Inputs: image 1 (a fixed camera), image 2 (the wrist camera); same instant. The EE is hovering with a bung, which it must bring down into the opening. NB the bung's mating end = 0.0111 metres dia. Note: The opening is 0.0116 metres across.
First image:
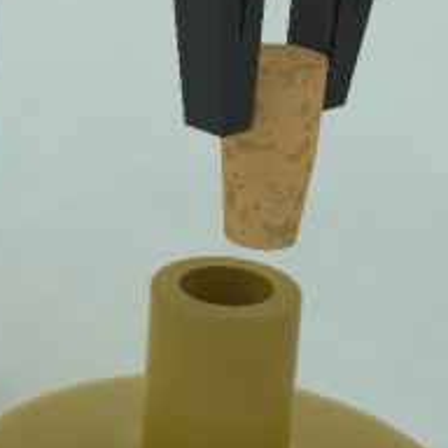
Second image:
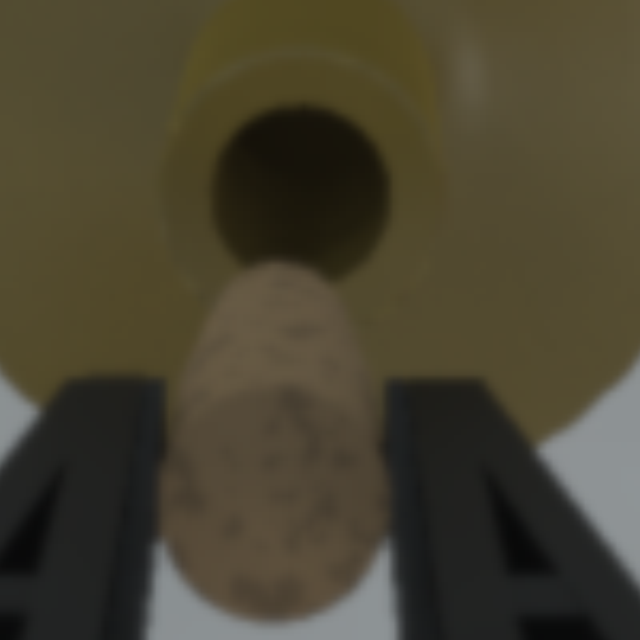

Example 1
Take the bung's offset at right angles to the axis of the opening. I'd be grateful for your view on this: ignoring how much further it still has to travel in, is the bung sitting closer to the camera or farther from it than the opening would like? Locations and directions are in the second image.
farther
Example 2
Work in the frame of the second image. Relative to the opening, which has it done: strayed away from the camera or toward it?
away
